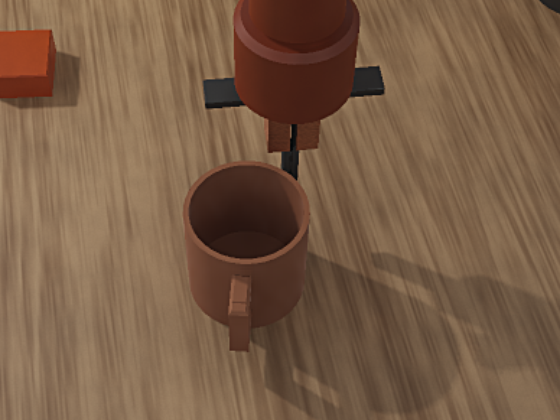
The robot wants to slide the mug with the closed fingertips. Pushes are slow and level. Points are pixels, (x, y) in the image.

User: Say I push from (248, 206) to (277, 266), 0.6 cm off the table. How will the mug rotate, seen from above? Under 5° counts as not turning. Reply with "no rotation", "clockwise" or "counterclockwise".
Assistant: clockwise
